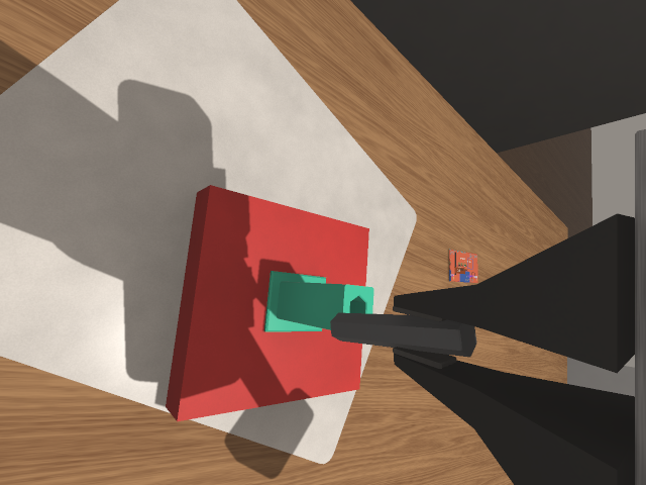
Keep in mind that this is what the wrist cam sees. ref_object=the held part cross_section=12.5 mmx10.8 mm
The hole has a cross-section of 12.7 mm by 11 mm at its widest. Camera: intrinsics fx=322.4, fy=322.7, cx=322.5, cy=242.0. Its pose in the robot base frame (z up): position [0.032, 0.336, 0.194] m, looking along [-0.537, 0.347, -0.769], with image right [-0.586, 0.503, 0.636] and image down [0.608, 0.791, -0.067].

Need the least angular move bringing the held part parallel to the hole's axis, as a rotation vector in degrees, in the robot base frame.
[-2, 4, 0]
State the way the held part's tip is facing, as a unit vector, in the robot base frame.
[0.07, 0.04, -1.00]
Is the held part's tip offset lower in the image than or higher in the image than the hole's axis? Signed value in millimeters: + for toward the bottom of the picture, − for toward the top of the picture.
9.4
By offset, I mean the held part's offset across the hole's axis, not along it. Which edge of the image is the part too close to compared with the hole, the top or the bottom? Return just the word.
bottom
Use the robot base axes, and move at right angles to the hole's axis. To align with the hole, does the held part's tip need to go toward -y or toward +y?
+y
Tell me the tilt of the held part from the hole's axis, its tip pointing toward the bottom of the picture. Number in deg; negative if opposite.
5
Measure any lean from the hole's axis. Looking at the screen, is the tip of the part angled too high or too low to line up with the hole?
Too low
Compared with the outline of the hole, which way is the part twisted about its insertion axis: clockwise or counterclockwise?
It's twisted counterclockwise.
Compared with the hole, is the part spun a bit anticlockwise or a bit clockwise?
anticlockwise
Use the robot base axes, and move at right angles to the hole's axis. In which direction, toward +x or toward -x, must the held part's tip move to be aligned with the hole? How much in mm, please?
-x, 15.5 mm
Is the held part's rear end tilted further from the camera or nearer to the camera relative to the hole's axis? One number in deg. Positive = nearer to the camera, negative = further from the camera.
-1
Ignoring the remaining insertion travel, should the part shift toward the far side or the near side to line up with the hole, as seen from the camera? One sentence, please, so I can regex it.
It should shift toward the far side.
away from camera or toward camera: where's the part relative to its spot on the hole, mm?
toward camera, 13.3 mm
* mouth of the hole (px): [358, 309]
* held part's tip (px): [339, 326]
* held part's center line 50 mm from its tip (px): [442, 334]
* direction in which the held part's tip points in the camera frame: [-0.66, 0.14, 0.74]
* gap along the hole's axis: 2.2 mm
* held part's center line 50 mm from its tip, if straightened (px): [441, 347]
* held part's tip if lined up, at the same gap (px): [362, 309]
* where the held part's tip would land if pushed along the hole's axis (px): [335, 326]
